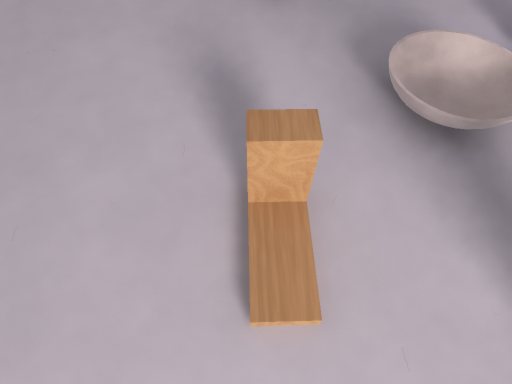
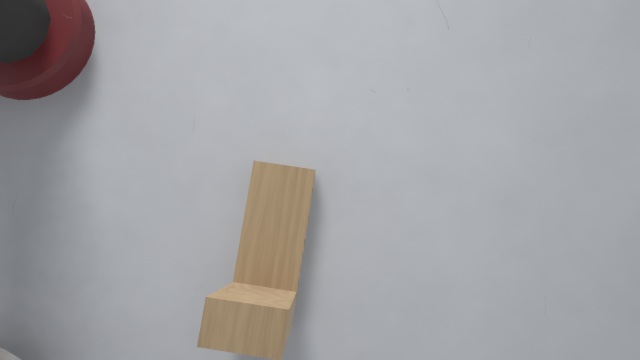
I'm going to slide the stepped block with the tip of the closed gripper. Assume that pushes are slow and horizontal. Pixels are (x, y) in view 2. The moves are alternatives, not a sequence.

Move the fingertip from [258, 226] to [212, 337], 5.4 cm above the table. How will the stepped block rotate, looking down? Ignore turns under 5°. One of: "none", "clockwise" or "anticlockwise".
anticlockwise

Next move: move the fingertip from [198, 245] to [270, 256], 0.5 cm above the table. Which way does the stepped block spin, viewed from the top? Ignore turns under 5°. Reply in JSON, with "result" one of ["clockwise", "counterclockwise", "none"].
{"result": "clockwise"}
